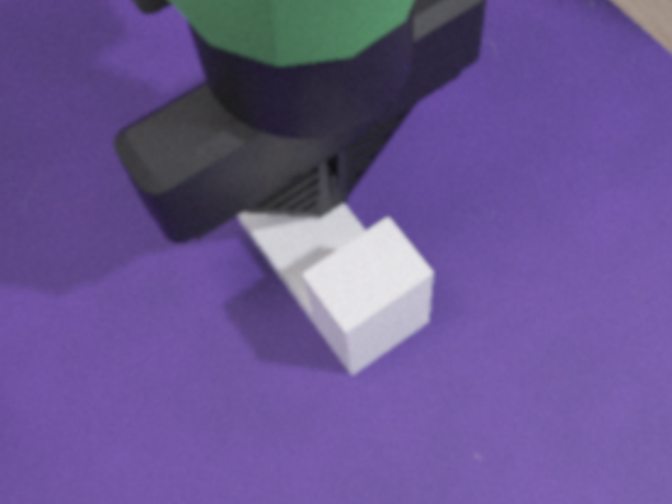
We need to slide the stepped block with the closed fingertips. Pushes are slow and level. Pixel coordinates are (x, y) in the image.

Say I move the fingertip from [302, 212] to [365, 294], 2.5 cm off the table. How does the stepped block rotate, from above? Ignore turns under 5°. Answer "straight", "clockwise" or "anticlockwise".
straight
